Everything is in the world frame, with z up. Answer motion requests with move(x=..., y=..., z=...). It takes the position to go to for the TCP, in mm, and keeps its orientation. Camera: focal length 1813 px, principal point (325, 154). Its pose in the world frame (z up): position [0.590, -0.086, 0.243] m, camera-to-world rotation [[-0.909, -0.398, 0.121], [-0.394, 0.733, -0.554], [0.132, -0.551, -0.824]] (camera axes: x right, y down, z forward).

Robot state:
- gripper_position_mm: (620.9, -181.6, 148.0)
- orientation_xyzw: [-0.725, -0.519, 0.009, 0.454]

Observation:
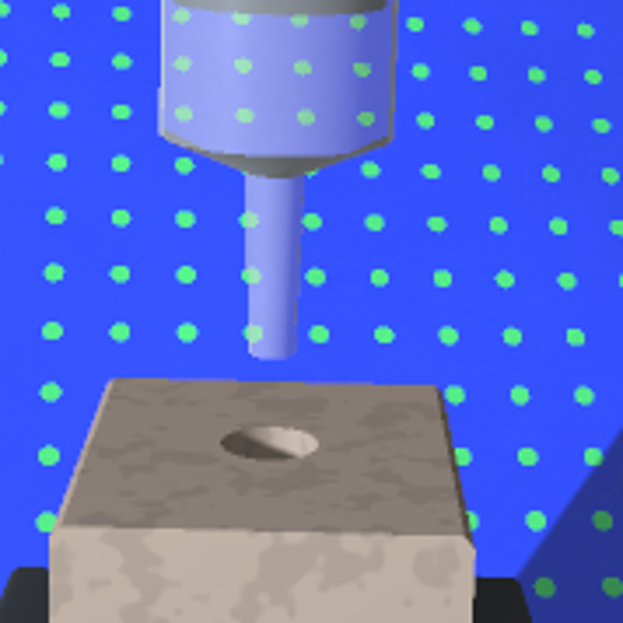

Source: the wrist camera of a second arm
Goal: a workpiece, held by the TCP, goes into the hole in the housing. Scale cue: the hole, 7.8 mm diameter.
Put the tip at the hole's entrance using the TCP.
move(x=618.3, y=-176.8, z=142.7)
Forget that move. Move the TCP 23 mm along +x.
move(x=643.9, y=-181.6, z=148.0)
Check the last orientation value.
[-0.725, -0.519, 0.009, 0.454]
